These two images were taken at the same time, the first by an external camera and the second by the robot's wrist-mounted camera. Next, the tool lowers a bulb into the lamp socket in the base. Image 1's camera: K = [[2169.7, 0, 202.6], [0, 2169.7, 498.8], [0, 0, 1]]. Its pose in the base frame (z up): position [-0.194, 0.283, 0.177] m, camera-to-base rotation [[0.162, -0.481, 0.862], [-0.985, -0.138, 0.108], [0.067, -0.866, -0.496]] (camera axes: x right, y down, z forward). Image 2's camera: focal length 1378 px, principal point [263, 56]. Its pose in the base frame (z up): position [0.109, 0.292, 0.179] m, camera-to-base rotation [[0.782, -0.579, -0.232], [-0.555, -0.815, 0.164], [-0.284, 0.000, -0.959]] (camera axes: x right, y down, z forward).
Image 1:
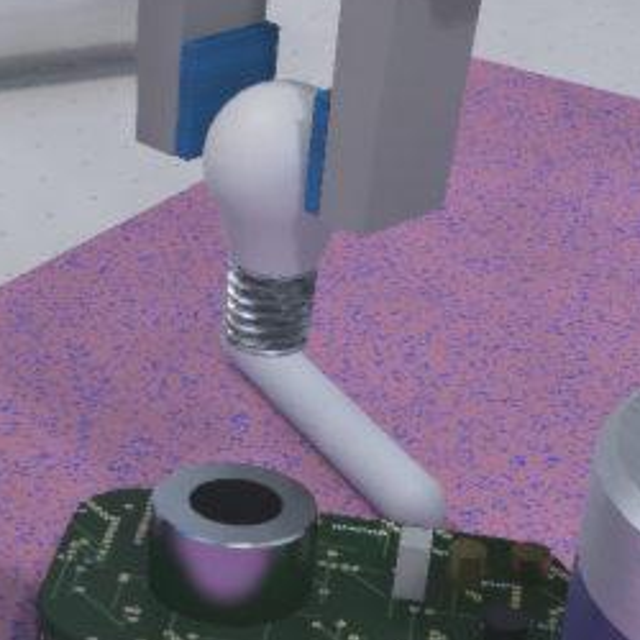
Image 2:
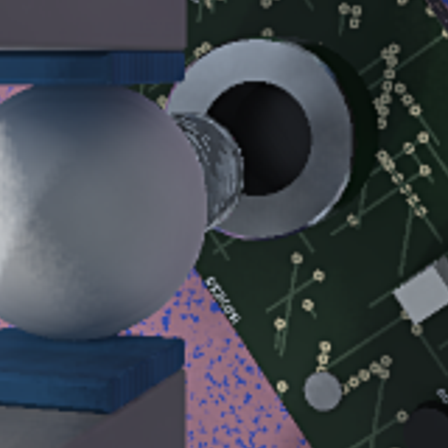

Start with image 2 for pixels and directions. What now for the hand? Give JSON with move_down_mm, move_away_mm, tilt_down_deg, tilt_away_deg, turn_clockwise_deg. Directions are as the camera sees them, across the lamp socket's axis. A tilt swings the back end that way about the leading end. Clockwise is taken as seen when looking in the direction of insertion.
{"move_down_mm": -2.0, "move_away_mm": 0.6, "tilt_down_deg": -2, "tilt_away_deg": -1, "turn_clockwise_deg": 0}
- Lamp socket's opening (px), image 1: [236, 501]
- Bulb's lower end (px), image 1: [265, 337]
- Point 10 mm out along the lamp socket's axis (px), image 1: [241, 438]
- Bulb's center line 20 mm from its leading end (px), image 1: [279, 198]
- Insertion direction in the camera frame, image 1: [-0.07, 0.87, 0.50]
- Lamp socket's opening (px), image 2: [255, 138]
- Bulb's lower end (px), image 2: [188, 172]
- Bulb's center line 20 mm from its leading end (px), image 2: [103, 199]
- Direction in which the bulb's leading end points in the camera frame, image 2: [0.30, -0.03, 0.95]
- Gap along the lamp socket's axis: 25.6 mm
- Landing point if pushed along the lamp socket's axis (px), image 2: [263, 154]
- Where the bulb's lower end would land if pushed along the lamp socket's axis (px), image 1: [250, 504]
